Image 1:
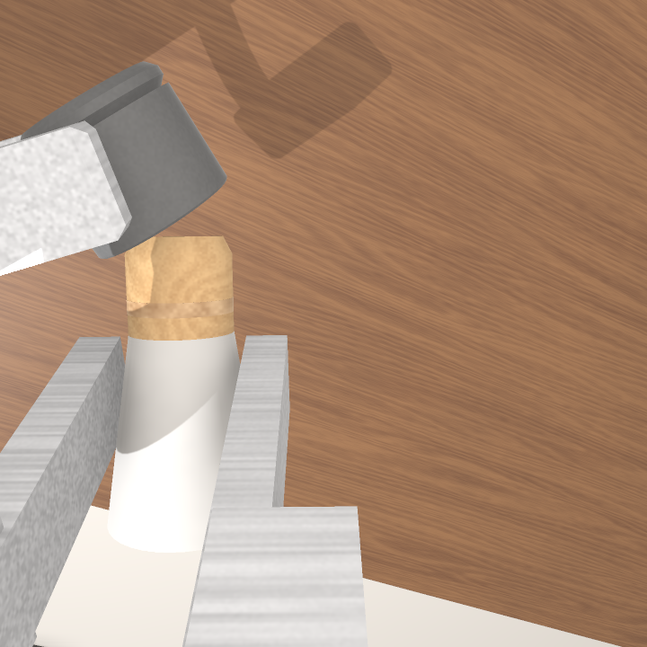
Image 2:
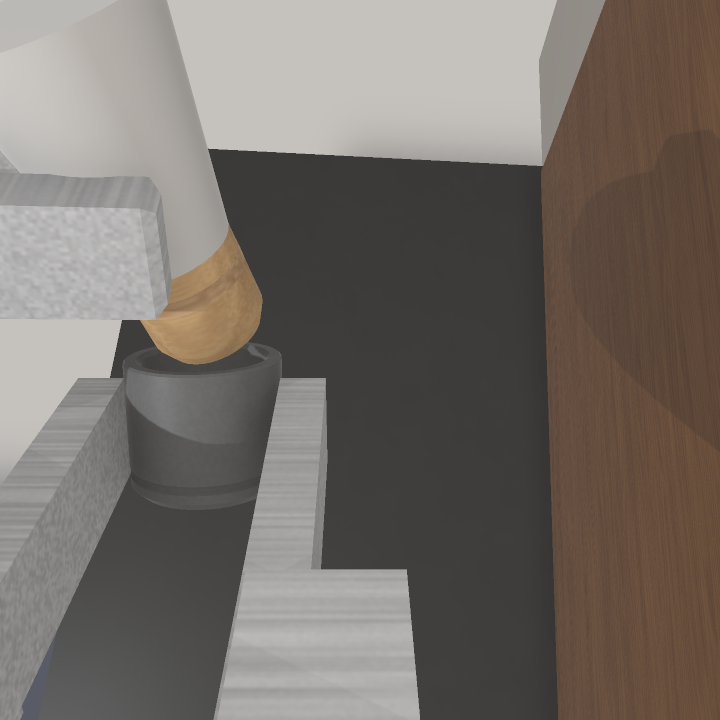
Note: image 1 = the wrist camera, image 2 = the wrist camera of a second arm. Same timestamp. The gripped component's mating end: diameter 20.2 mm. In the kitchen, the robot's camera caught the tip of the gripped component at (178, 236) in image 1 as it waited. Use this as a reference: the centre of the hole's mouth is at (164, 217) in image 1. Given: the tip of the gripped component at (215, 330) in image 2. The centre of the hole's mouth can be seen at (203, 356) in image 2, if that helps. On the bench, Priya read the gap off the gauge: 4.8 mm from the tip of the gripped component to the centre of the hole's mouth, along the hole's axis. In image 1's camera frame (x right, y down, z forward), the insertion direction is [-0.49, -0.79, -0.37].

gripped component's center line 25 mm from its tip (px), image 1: (183, 364)
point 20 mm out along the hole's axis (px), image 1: (222, 303)
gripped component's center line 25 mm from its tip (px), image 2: (151, 212)
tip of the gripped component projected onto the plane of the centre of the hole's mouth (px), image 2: (216, 356)
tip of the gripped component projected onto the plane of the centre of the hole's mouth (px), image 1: (164, 215)
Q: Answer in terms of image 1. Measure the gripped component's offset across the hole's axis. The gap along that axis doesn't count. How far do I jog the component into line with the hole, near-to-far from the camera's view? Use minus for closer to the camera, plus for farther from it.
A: -2.4 mm
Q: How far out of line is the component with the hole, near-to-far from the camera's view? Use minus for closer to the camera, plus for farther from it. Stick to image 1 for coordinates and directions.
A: +2.4 mm
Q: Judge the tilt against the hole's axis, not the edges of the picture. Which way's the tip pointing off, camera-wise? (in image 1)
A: Away from the camera.
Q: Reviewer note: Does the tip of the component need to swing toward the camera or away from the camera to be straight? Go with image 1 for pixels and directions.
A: The tip needs to swing 9° toward the camera.
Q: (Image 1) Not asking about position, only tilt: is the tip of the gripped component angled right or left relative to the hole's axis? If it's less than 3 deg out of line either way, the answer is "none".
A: right
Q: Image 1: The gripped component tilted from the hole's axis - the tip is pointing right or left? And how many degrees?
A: 32 deg right
